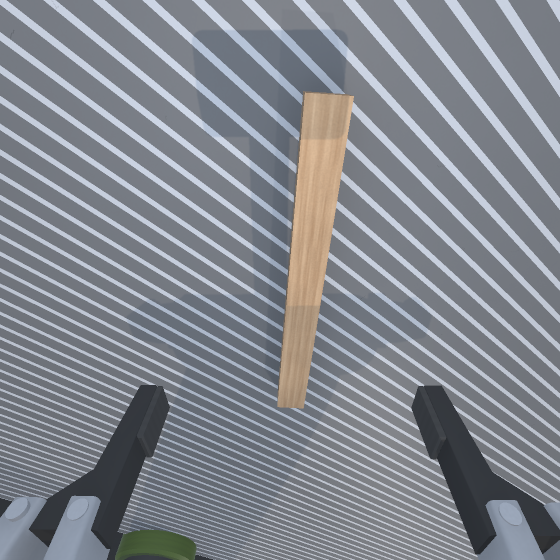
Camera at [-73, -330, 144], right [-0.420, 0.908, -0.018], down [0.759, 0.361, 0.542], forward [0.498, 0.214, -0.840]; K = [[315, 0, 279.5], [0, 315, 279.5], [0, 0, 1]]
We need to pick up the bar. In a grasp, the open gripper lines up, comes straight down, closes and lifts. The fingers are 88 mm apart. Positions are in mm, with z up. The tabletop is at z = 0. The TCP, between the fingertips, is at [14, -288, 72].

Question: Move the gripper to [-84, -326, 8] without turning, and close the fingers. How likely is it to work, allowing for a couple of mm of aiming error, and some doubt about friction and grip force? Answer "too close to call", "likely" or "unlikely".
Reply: unlikely

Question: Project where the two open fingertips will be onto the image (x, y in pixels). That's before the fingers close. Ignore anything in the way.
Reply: [187, 51] and [440, 44]

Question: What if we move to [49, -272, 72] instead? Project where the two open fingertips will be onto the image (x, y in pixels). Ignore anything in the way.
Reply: [185, 455] and [392, 456]

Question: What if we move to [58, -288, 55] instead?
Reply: [156, 418] and [341, 418]

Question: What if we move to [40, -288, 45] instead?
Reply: [171, 379] and [358, 379]

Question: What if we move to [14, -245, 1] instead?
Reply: [279, 312] and [433, 311]

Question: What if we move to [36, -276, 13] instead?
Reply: [213, 335] and [370, 334]

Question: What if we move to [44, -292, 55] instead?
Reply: [156, 398] and [351, 398]

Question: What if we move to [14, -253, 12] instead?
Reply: [265, 319] and [428, 318]

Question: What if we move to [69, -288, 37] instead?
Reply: [163, 398] and [326, 398]
